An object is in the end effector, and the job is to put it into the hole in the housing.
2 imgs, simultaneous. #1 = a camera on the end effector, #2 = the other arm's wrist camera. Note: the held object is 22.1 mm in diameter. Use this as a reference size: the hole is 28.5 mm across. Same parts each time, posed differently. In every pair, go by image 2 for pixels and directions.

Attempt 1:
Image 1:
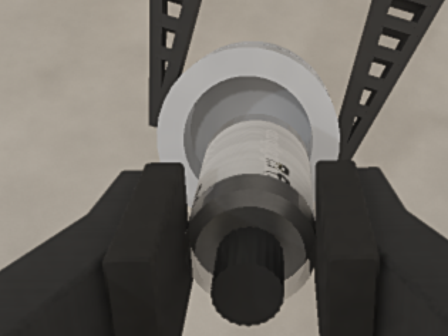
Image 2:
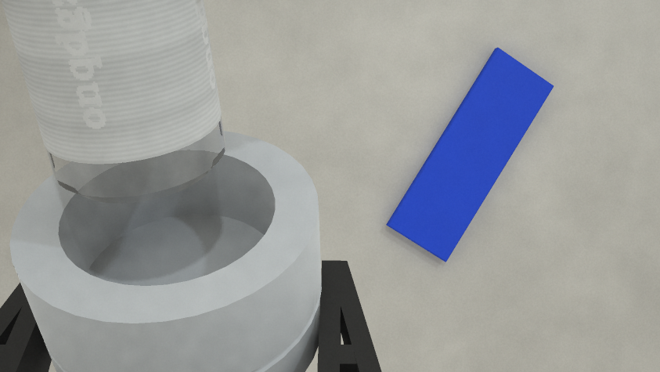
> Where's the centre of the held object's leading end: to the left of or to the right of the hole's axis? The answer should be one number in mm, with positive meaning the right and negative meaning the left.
-2
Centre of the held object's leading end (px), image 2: x=144, y=168

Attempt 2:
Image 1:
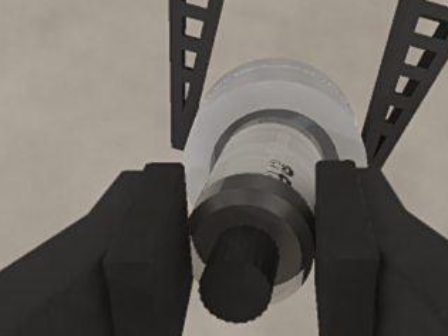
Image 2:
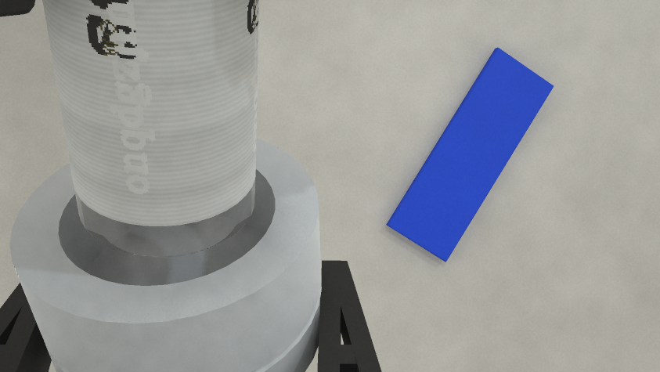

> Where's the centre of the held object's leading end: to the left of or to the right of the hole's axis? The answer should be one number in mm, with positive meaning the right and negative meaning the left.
0
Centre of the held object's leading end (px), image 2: x=169, y=211
